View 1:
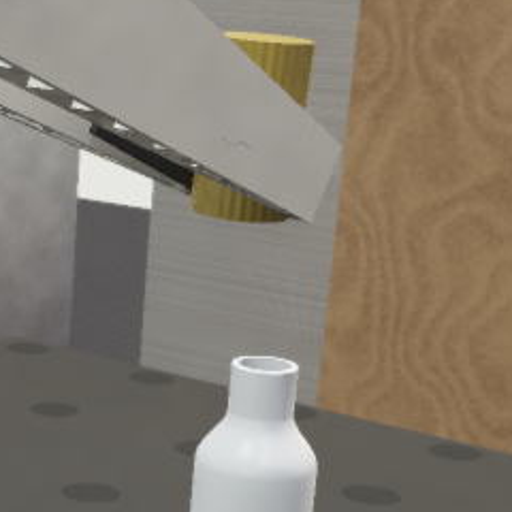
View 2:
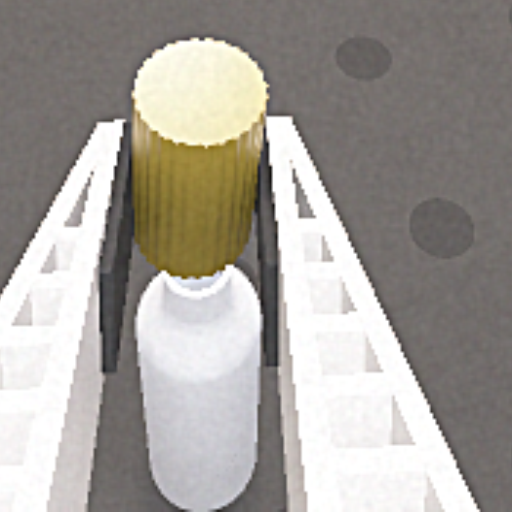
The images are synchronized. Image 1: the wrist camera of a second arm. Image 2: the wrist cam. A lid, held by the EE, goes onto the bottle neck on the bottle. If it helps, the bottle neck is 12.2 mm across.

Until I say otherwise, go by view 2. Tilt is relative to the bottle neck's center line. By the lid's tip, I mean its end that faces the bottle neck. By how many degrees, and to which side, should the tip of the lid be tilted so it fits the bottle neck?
3° to the right
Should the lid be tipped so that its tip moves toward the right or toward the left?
Its tip should move toward the right.
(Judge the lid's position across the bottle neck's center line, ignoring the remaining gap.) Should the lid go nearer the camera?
No
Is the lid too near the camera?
Yes
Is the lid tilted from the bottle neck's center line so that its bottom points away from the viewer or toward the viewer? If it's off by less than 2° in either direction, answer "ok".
ok
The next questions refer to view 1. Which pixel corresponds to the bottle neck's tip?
(265, 364)
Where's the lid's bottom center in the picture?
(238, 212)
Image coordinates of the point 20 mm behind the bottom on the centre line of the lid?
(254, 98)
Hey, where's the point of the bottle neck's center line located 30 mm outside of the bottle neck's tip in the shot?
(280, 203)
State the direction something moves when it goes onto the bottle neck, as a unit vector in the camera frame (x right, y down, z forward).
[-0.03, 0.95, 0.30]
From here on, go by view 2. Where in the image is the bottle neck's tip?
(197, 262)
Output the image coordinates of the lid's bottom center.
(192, 223)
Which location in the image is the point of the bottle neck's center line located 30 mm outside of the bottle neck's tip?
(193, 158)
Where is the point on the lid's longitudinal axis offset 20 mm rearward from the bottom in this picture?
(197, 138)
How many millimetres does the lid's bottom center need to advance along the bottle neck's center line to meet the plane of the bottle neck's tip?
29.1 mm
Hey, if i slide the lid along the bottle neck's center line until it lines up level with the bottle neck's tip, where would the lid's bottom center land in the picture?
(196, 322)
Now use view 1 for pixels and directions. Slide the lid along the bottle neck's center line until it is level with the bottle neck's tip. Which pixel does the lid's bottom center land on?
(224, 371)
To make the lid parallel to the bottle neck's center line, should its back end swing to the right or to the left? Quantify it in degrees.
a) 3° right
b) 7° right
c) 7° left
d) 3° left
d
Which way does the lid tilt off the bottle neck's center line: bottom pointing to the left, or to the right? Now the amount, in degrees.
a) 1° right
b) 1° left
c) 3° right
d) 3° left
d
